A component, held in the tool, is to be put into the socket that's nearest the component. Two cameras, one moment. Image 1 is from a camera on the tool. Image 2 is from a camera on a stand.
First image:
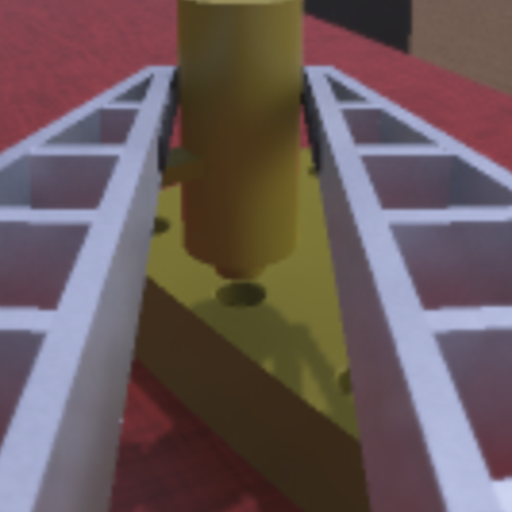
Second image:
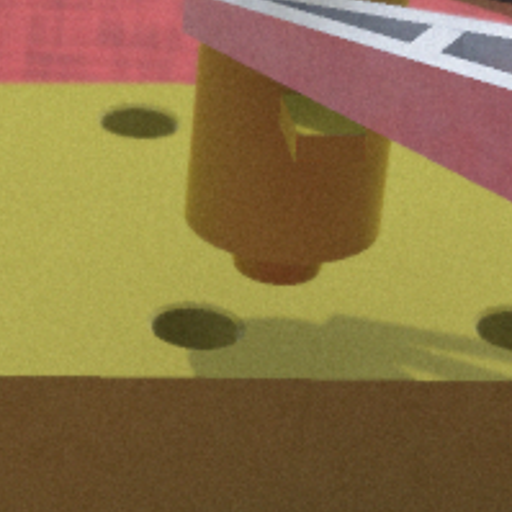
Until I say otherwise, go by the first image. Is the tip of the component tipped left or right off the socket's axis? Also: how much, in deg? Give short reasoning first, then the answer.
Tip at (239, 268)
50 mm back along its center line: (239, 9)
If it were straight, that would be at (239, 9)
The difference has a component of 0.0 px left
At about 5.84 px/mm, that's 0.0 / 5.84 = 0.0 mm
Its upper end leans asin(0.0 / 50) = 0° that way
Answer: 0°
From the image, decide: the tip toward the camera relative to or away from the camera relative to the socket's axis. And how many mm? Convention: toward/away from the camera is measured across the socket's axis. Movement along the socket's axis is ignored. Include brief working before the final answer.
The first image: tip at (239, 268), socket at (240, 292)
The second image: tip at (276, 265), socket at (196, 325)
Let g be the gap along the axis, d the offset away from the first image's camera, and s the offset to the right in the first image
s ≈ -0.1 mm
In the first image it looks 4.6 mm out along the axis: 0.85 g + 0.52 d = 4.6
In the second image it looks 8.3 mm across the axis (right is positive): -0.9 d + 0.43 s = 8.3
Solving: g = 11.1 mm, d = -9.3 mm
Answer: Toward, 9.3 mm
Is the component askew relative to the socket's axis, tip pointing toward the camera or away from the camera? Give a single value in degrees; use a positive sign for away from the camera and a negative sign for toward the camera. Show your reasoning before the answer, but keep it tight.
If it were straight, the component would be seen about 60° from end-on
It's seen about 60° from end-on
Its upper end leans 60 - 60 = 0°
Answer: 0
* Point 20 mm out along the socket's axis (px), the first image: (240, 205)
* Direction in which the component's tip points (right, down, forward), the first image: [0.00, 0.96, 0.28]
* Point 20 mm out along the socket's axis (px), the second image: (210, 173)
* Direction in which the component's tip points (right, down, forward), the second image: [0.03, 0.89, 0.46]
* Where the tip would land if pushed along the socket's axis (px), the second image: (267, 349)
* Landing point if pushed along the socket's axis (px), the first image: (239, 317)
